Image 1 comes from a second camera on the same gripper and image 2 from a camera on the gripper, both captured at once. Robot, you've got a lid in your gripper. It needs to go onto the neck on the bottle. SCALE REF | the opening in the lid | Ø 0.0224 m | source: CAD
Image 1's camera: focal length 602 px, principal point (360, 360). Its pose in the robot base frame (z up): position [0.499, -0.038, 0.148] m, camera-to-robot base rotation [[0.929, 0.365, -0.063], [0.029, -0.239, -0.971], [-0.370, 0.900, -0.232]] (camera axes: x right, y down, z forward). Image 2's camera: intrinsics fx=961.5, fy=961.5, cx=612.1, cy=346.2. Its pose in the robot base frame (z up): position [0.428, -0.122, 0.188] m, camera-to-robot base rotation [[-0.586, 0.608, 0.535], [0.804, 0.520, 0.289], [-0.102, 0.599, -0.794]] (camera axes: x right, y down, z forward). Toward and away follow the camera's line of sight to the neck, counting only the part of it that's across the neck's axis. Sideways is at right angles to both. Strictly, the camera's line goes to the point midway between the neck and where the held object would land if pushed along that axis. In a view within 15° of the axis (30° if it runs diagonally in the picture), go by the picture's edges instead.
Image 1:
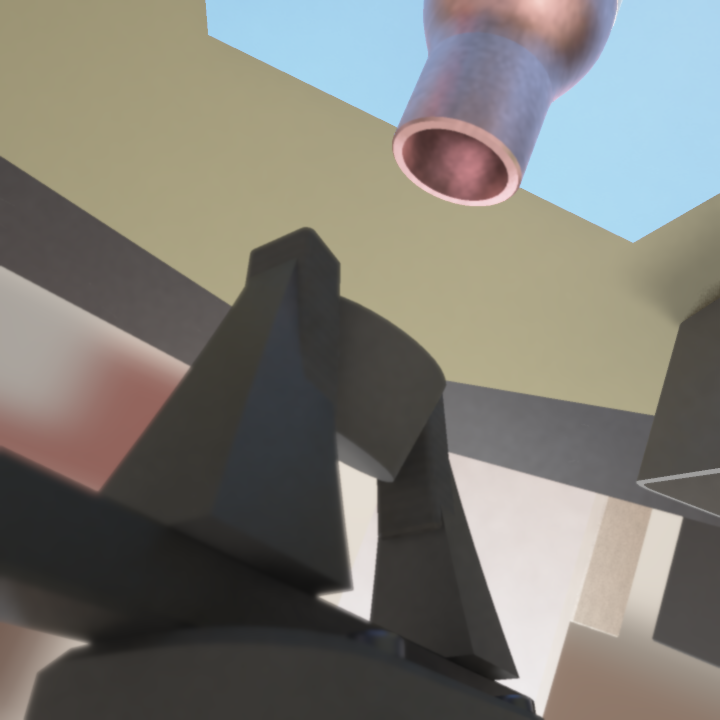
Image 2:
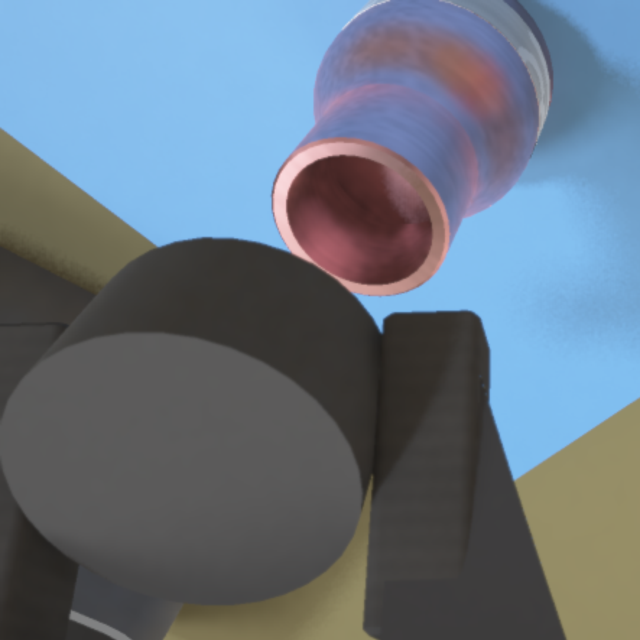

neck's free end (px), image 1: (454, 167)
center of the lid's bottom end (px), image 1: (367, 342)
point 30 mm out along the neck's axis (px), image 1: (384, 340)
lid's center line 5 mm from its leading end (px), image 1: (349, 371)
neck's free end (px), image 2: (359, 223)
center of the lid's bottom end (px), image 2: (245, 369)
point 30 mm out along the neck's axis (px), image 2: (256, 387)
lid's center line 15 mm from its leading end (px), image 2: (186, 479)
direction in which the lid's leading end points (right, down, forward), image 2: [-0.03, -0.53, 0.85]
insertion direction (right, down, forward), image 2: [0.10, -0.60, 0.79]
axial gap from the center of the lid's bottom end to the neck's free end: 30.8 mm
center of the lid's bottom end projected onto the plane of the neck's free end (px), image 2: (355, 202)
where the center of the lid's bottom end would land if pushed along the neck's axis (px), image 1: (439, 168)
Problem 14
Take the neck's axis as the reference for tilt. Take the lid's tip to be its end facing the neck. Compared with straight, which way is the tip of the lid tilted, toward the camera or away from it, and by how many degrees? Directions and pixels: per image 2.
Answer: Away from the camera, 8.7°
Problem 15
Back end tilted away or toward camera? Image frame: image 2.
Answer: toward
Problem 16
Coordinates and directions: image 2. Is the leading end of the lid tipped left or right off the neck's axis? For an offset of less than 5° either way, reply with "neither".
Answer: neither
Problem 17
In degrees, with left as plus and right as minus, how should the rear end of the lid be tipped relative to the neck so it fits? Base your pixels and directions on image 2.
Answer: +3.0°
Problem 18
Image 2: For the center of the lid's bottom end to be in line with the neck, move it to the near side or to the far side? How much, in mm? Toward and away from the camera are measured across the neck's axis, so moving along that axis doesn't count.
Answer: far side, 2.2 mm
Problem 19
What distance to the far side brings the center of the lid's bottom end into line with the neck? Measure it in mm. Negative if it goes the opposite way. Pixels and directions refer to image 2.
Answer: +2.2
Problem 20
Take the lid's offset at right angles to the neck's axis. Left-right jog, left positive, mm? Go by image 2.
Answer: -1.6 mm
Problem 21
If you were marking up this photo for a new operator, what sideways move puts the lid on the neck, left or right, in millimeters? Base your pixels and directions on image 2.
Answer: Right, 1.6 mm
